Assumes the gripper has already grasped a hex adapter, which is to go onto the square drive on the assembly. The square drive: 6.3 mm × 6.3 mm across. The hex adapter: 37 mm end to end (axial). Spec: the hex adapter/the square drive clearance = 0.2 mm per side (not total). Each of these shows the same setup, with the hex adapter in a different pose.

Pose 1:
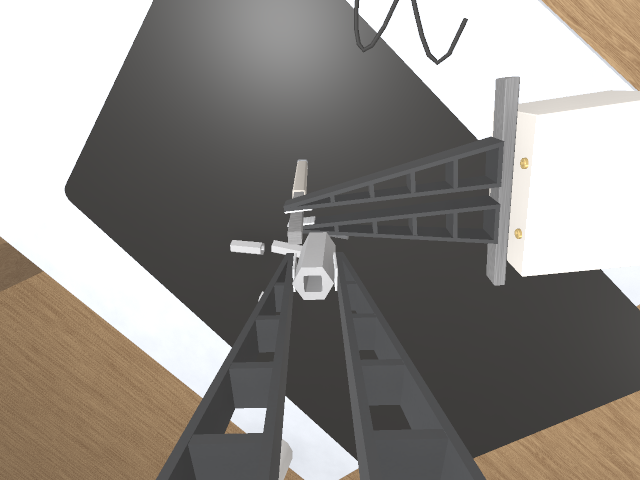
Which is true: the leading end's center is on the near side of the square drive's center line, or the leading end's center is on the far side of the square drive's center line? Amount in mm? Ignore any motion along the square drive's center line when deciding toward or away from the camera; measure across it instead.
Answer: 3 mm to the far side

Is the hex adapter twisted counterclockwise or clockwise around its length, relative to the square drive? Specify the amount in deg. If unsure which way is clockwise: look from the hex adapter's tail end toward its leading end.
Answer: 1 degree counterclockwise

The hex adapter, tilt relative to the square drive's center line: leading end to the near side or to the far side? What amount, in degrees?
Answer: 2 degrees to the far side

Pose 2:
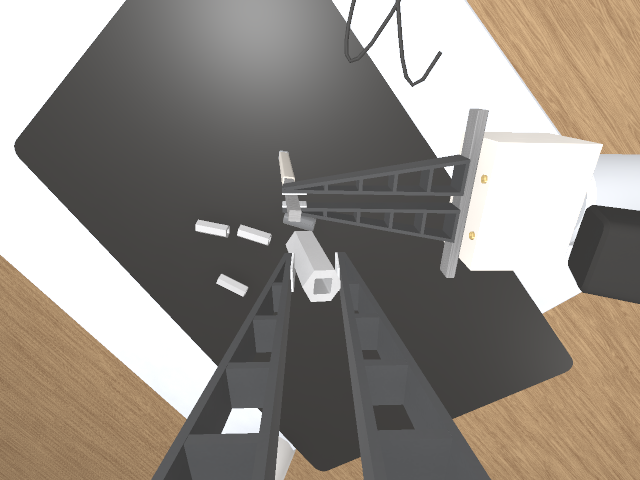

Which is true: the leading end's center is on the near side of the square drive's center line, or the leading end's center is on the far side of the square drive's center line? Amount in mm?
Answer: 4 mm to the far side

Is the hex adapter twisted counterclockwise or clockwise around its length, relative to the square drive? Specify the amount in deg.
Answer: 2 degrees counterclockwise

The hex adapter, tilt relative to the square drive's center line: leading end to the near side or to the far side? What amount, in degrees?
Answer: 2 degrees to the near side

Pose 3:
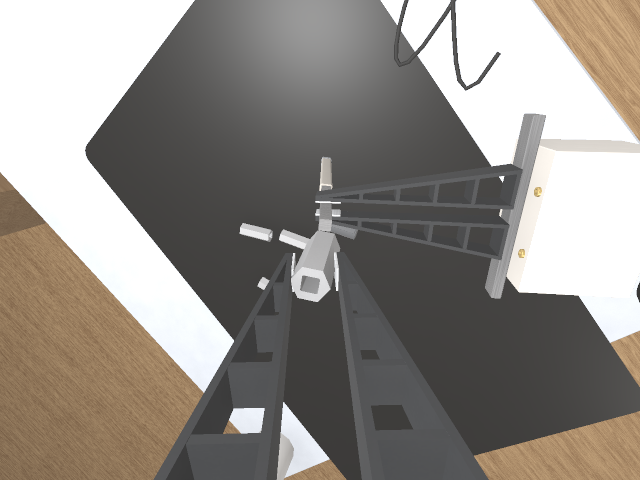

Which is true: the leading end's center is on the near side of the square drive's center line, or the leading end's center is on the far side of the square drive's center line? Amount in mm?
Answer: 2 mm to the far side

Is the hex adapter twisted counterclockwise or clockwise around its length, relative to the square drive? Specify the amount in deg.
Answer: 2 degrees clockwise

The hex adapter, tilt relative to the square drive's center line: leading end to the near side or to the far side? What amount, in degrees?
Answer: 1 degree to the far side

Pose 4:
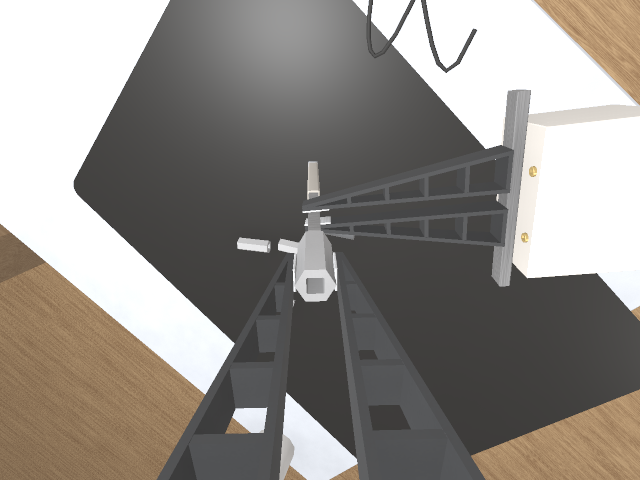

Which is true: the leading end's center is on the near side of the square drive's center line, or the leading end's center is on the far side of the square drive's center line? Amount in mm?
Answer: 0 mm

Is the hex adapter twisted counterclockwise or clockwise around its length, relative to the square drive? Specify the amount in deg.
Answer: 0 degrees

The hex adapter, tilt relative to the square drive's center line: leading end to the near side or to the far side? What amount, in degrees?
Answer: 0 degrees

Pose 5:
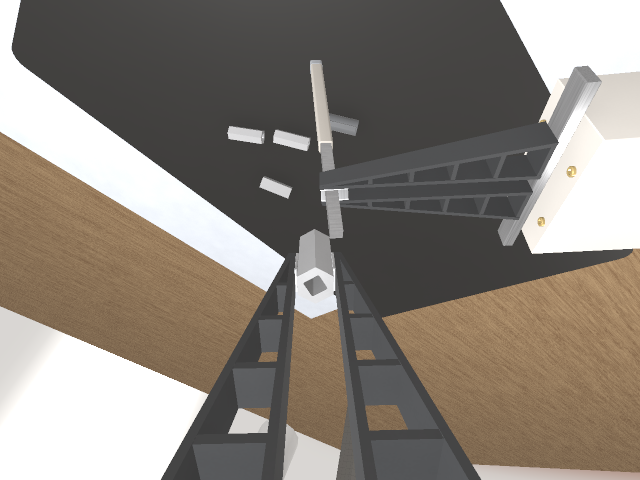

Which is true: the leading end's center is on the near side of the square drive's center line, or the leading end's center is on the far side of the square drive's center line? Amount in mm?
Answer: 3 mm to the near side

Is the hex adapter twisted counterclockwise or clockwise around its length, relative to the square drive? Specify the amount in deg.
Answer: 29 degrees counterclockwise

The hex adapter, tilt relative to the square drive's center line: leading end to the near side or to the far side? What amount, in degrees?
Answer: 29 degrees to the far side

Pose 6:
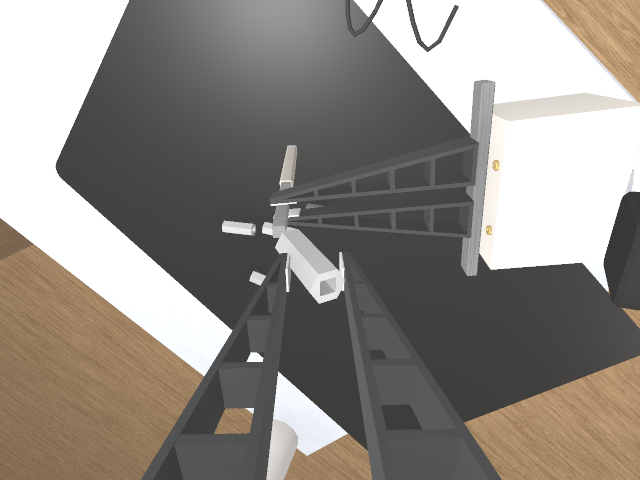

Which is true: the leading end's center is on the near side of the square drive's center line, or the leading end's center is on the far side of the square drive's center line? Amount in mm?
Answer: 2 mm to the near side

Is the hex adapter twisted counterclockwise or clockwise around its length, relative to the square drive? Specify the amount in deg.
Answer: 0 degrees

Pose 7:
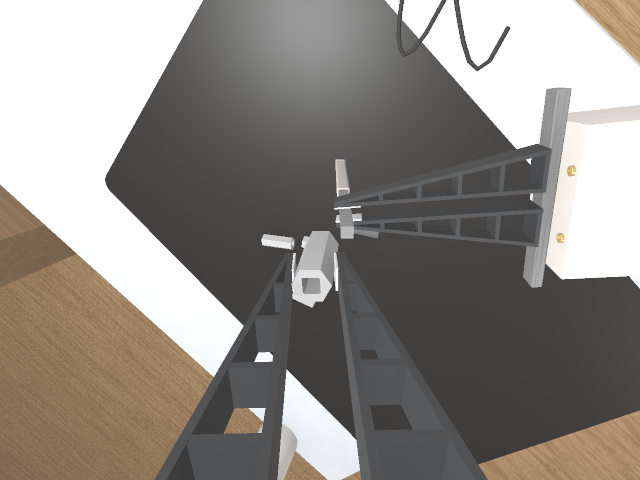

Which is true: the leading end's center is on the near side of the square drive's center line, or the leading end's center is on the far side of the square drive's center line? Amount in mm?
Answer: 0 mm

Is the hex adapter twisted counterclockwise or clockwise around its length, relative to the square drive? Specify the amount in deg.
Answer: 3 degrees counterclockwise

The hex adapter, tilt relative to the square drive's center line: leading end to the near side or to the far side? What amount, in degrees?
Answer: 0 degrees

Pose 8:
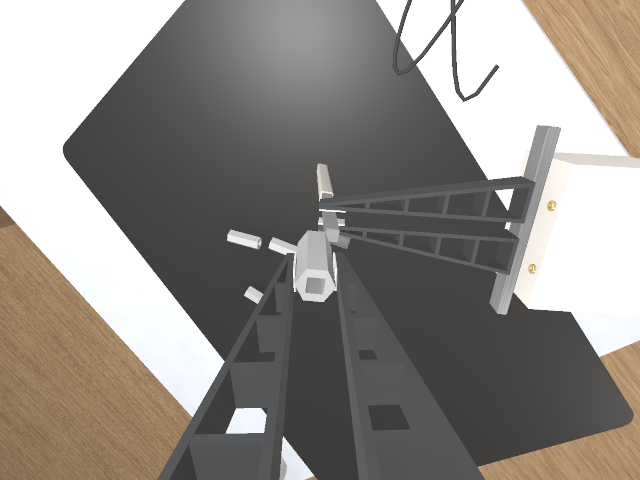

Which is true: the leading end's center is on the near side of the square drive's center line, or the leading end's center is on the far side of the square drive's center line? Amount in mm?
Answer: 1 mm to the far side

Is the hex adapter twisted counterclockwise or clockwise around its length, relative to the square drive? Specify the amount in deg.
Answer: 2 degrees counterclockwise

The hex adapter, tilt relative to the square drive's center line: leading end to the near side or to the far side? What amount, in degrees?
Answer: 1 degree to the near side
